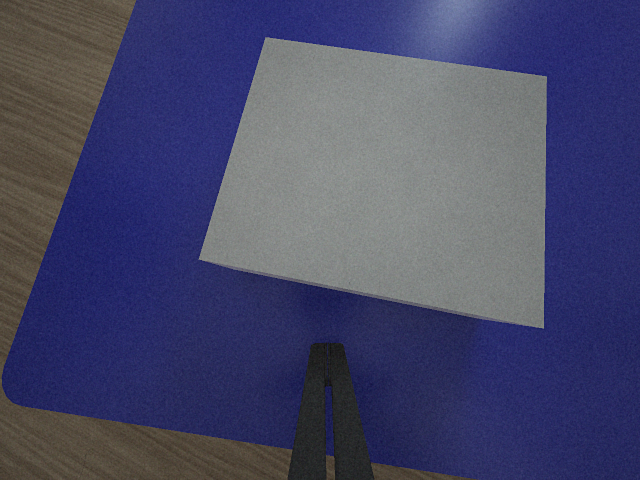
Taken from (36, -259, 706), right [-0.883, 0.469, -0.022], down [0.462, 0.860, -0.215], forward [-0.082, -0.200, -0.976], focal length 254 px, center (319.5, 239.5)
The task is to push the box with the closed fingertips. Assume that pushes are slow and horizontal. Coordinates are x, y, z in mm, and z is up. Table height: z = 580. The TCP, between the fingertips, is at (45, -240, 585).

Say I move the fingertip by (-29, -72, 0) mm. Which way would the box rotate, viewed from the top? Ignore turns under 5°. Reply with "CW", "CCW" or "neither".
CW

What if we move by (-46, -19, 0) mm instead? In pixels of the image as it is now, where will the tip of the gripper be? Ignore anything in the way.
(392, 261)

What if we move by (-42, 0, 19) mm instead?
(422, 302)
